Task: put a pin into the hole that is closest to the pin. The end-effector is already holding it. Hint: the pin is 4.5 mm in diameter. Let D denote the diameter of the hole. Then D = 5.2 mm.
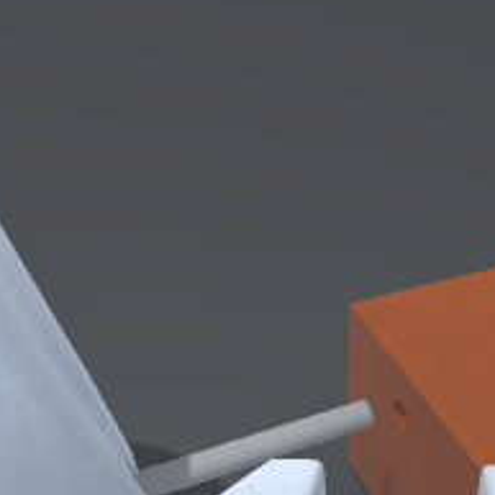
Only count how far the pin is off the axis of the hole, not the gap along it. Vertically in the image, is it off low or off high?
High
